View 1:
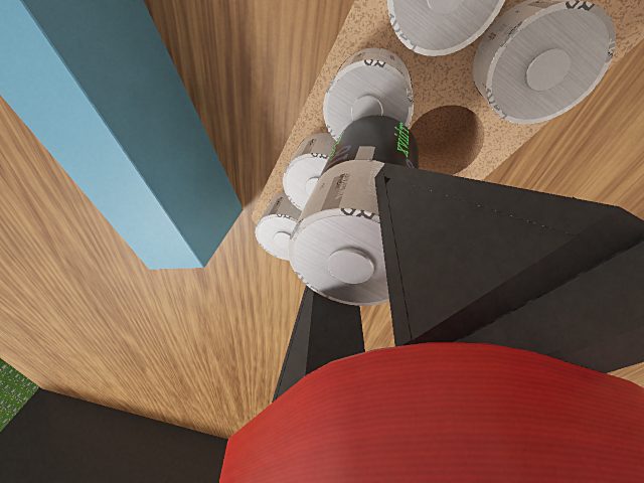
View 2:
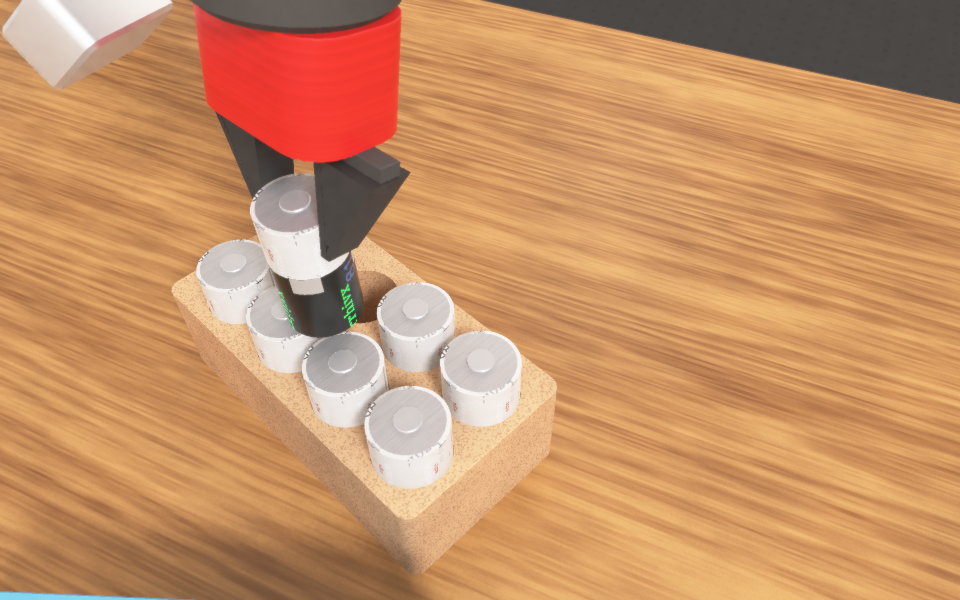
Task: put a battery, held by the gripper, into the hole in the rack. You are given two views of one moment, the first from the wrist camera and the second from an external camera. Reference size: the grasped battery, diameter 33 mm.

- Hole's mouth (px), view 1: [442, 144]
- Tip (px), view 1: [375, 157]
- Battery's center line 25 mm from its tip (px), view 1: [367, 189]
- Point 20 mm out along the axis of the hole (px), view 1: [448, 164]
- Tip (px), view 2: [325, 307]
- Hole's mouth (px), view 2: [362, 296]
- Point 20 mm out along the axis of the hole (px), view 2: [357, 266]
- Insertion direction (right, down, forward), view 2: [0.01, 0.66, 0.75]
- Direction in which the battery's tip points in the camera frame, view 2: [0.03, 0.63, 0.78]
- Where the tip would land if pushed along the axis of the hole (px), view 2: [333, 342]
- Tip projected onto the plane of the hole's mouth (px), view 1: [377, 134]

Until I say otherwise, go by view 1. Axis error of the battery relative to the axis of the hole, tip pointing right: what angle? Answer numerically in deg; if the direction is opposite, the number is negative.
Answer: 2.4

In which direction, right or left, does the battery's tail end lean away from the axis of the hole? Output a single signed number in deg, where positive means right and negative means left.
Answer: -2.4

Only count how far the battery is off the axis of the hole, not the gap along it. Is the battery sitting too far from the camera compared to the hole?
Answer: No

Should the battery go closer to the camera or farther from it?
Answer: Farther

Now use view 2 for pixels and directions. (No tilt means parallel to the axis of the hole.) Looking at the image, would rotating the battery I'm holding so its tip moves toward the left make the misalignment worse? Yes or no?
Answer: No

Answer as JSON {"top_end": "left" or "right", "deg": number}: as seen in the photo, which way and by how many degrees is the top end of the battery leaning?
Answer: {"top_end": "left", "deg": 1.6}

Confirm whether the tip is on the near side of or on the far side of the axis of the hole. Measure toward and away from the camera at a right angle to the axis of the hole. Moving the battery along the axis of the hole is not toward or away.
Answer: Near side
